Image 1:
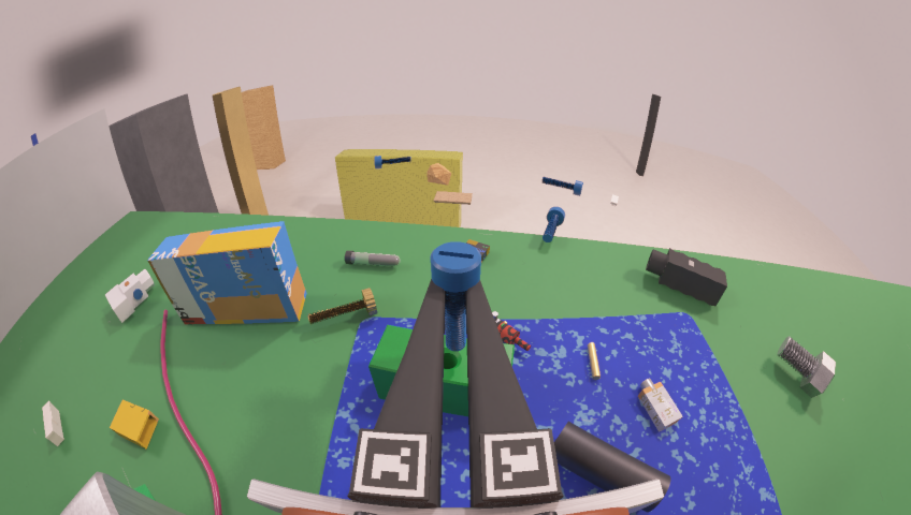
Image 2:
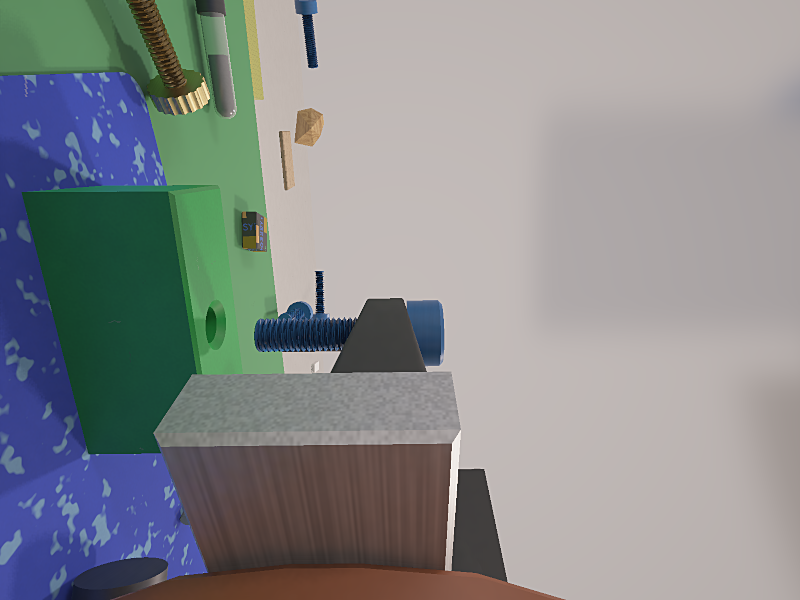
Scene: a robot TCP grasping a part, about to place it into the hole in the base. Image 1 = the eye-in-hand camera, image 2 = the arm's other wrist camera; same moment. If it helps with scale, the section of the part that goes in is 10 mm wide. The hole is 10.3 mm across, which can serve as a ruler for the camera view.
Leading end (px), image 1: (455, 343)
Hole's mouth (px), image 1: (447, 358)
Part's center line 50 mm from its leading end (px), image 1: (455, 260)
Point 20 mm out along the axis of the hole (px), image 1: (447, 333)
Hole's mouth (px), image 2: (216, 324)
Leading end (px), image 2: (259, 335)
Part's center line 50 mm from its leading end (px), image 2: (432, 332)
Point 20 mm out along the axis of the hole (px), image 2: (287, 324)
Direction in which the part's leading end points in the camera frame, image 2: [-1.00, 0.01, 0.01]
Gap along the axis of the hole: 11 mm
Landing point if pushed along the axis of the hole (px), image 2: (219, 335)
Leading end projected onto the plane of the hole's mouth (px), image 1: (455, 357)
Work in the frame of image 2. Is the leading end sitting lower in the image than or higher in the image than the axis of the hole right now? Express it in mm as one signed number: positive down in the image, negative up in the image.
3
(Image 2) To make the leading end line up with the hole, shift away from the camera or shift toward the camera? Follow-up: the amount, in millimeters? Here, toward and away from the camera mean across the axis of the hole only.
Toward, 3 mm
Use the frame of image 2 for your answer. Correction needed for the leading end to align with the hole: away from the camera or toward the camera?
Toward
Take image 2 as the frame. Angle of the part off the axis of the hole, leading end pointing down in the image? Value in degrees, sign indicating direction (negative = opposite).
0.3
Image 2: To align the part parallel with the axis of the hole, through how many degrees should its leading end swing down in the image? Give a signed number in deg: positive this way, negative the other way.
-0.3
